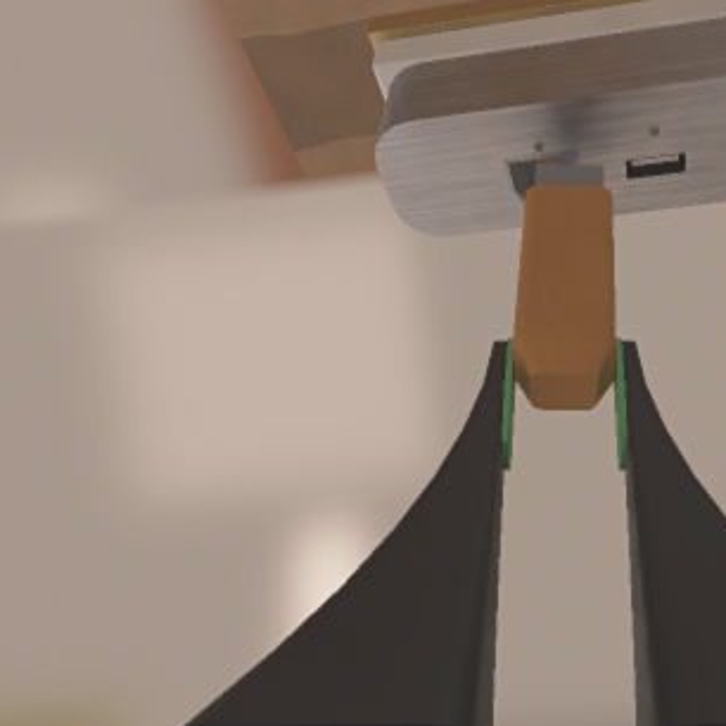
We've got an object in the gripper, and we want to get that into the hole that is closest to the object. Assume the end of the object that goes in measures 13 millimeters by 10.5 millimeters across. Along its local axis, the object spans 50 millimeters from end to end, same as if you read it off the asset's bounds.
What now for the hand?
Tilt the object's back end 3 deg right, pivoting on its tip. Turn it 8 deg counterclockwise, as seen from its back end. Move the object 4.9 mm left and 4.6 mm to the far side. Then push it straight in.
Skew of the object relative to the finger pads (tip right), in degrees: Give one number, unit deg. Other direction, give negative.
1
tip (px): [569, 185]
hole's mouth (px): [545, 180]
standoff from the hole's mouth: 7.7 mm
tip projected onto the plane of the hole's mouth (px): [568, 161]
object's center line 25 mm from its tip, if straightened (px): [573, 276]
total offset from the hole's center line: 6.7 mm
